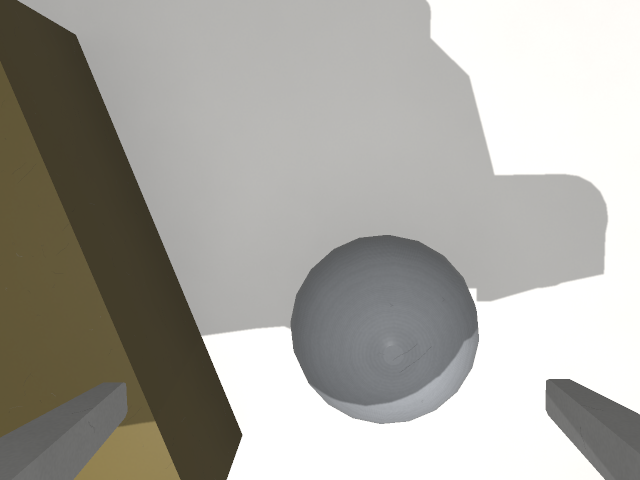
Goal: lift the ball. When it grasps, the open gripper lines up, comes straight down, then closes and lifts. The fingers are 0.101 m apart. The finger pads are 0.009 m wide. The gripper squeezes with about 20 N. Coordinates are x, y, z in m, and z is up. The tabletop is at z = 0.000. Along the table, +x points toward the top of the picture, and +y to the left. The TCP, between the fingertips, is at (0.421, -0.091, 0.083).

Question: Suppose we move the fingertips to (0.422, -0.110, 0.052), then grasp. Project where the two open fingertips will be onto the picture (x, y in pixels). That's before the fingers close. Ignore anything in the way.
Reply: (228, 353) and (570, 350)

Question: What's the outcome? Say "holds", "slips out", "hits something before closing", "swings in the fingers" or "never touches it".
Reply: slips out

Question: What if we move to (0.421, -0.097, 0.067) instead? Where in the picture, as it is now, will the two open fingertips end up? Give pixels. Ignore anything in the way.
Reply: (171, 374) and (545, 371)

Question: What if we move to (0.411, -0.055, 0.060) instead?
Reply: (34, 398) and (384, 396)
